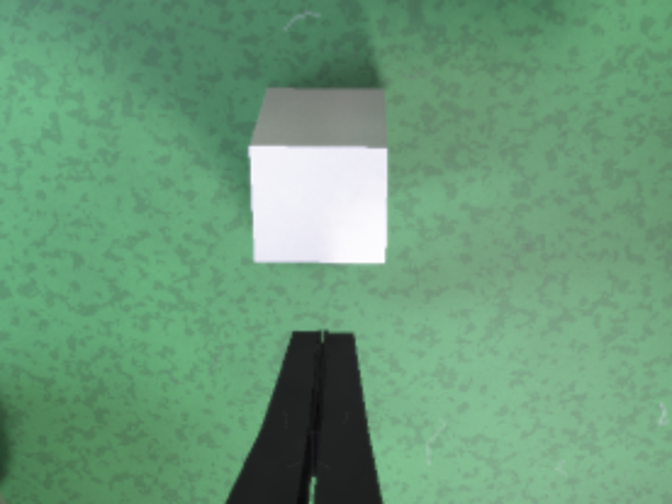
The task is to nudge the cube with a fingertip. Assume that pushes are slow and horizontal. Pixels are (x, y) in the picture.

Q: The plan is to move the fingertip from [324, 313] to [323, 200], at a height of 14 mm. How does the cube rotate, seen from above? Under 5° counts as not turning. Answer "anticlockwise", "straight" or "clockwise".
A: straight

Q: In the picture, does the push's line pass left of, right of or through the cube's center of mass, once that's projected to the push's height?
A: Through it

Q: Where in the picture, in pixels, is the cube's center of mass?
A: [322, 171]
